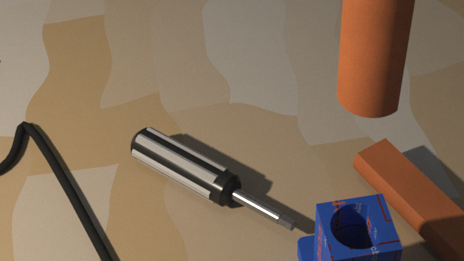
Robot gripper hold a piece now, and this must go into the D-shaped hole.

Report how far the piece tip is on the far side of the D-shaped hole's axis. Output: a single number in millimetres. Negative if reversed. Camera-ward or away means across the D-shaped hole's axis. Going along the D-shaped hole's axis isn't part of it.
2.2

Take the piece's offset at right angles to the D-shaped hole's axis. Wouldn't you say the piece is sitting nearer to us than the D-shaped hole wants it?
No

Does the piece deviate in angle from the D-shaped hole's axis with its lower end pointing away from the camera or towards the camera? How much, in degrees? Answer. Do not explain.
0°

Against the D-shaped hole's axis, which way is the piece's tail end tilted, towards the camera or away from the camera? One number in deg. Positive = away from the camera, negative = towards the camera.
0

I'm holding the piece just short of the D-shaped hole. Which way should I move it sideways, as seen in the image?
Right.

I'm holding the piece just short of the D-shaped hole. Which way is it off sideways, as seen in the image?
Left.
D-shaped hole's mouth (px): (358, 225)
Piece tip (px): (370, 93)
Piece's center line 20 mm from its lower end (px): (375, 56)
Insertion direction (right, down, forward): [0.00, 0.65, 0.76]
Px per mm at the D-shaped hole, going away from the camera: 1.6
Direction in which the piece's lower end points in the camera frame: [0.00, 0.65, 0.76]
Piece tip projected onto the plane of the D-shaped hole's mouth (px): (355, 221)
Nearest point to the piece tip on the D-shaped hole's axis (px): (374, 98)
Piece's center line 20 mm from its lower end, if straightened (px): (375, 56)
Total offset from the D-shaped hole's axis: 2.8 mm
